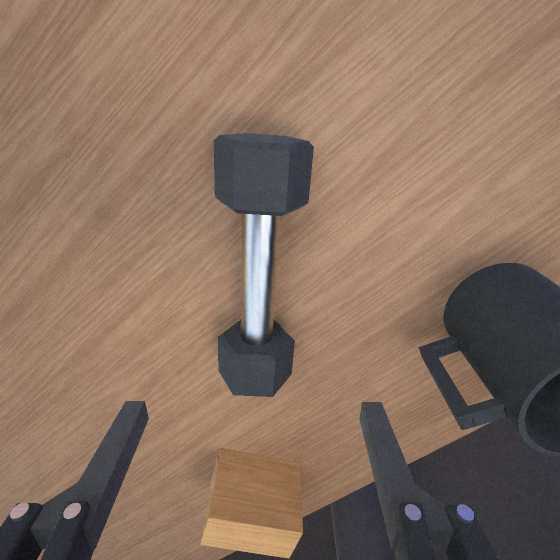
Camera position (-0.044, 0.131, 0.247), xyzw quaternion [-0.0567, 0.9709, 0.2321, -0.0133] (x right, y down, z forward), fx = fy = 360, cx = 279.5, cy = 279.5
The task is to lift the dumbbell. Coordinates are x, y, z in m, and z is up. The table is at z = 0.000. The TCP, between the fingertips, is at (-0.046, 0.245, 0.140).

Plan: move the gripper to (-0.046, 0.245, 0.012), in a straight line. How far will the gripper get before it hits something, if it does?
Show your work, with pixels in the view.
Path of the gripper's tip: (253, 410) to (265, 273)
Height above the table: 0.140 m to 0.012 m
Nothing is in the way.
Answer: All the way

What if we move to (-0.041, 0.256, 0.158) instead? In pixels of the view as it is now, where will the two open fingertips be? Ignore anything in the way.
(119, 466) and (351, 467)

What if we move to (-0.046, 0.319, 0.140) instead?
(154, 516) and (328, 517)

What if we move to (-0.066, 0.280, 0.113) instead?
(206, 420) and (373, 421)

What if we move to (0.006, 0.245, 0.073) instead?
(92, 310) and (246, 311)

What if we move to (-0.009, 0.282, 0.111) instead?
(96, 410) and (263, 410)

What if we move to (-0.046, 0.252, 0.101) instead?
(173, 360) and (342, 360)

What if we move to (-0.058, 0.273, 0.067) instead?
(207, 352) and (346, 353)

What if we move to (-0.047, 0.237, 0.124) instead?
(161, 366) and (360, 367)
